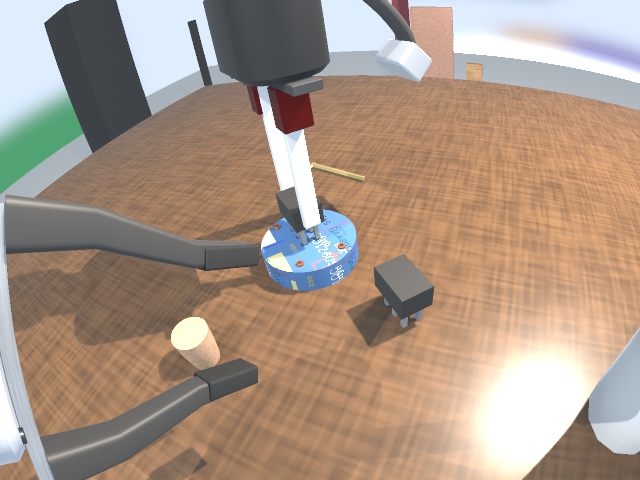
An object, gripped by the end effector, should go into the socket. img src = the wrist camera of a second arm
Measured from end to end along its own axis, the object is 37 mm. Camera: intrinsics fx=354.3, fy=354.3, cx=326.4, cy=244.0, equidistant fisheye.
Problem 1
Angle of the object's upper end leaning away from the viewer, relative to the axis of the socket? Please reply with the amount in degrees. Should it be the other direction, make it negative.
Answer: 0.0

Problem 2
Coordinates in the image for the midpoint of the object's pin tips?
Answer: [305, 233]

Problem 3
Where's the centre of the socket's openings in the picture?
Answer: [305, 233]

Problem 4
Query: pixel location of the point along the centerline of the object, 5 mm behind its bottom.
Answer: [304, 228]

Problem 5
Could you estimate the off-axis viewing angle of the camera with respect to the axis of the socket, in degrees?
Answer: 52.5

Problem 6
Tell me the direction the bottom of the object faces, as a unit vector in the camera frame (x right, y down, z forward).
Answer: [0.14, 0.75, 0.64]

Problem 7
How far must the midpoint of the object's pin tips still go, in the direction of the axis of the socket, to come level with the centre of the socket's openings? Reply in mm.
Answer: 0 mm

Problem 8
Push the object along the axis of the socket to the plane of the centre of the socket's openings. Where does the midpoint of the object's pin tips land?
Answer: [305, 233]

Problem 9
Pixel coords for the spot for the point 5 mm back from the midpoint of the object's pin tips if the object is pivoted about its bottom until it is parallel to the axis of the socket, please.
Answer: [304, 228]
